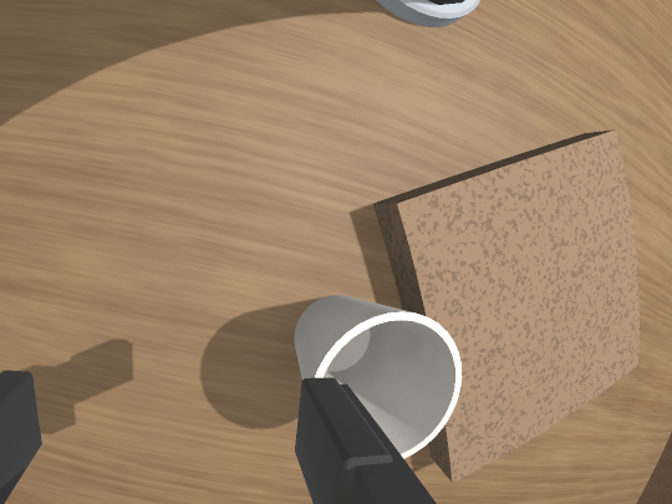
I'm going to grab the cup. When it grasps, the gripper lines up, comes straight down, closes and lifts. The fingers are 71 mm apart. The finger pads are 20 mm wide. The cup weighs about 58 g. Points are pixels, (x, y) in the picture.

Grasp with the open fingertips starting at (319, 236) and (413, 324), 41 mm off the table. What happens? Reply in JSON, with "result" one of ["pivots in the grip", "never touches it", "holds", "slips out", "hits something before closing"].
{"result": "hits something before closing"}
